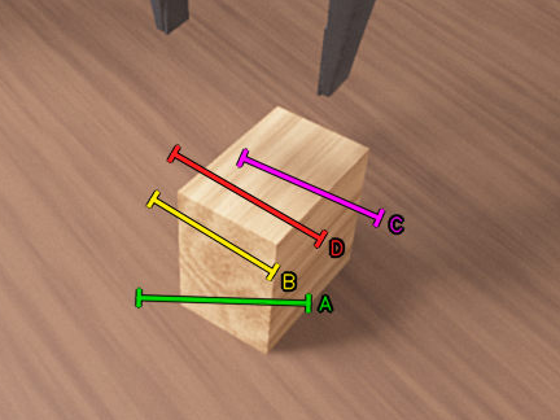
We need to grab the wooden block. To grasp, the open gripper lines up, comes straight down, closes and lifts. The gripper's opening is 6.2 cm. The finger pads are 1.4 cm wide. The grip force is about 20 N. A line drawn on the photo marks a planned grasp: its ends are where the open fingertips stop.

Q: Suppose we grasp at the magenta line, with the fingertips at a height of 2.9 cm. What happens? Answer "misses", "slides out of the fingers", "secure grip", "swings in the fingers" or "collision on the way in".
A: secure grip
